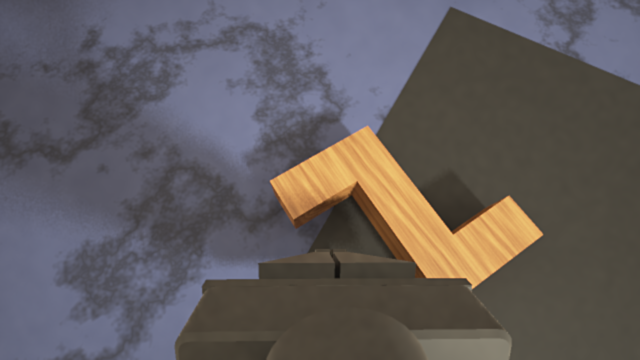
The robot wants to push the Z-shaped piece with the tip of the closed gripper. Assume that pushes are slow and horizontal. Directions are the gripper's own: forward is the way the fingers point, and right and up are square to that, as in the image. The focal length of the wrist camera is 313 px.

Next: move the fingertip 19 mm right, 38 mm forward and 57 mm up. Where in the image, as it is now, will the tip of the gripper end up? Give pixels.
[359, 142]

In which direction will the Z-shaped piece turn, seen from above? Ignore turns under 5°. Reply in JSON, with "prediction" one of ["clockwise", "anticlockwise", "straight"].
{"prediction": "clockwise"}

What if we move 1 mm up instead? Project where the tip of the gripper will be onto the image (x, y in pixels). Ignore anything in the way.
[330, 255]

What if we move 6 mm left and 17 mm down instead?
[319, 285]
